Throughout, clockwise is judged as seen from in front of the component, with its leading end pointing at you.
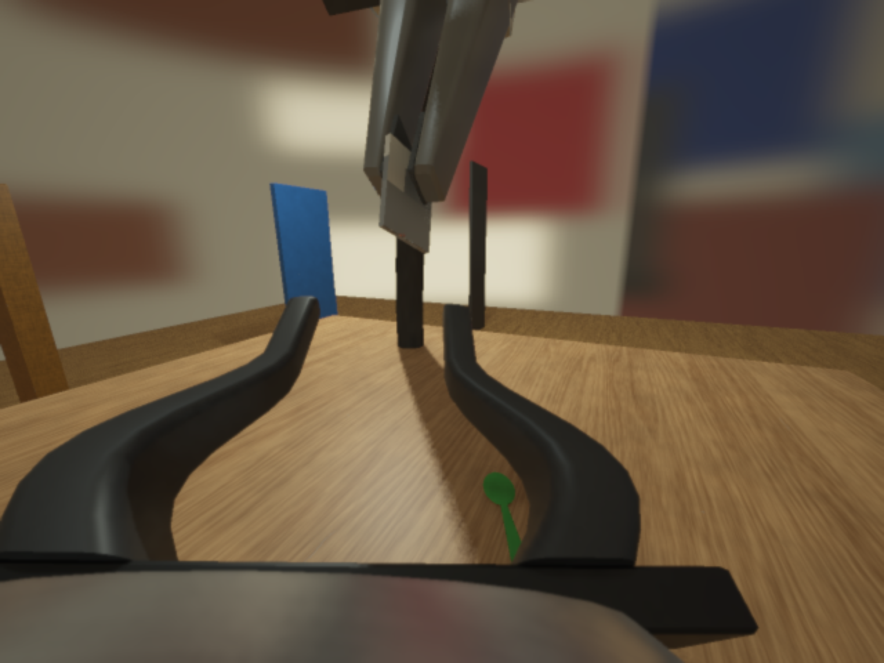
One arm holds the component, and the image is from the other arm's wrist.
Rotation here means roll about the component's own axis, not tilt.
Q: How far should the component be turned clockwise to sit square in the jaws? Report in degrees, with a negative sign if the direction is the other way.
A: 19
